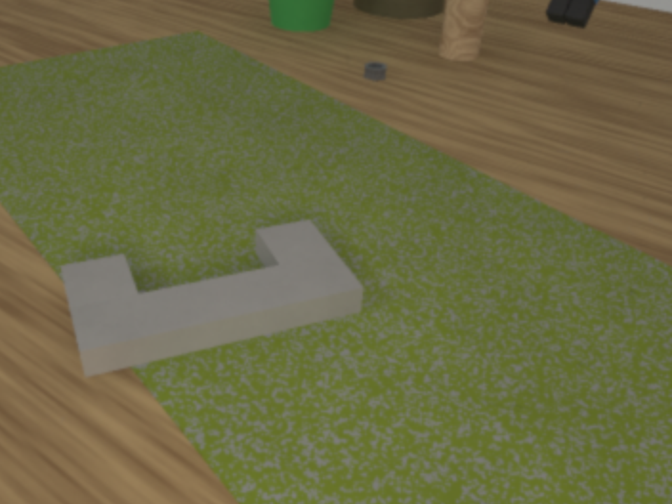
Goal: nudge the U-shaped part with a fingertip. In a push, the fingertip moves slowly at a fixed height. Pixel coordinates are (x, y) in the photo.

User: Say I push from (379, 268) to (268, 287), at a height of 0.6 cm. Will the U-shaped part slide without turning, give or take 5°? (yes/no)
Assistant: yes
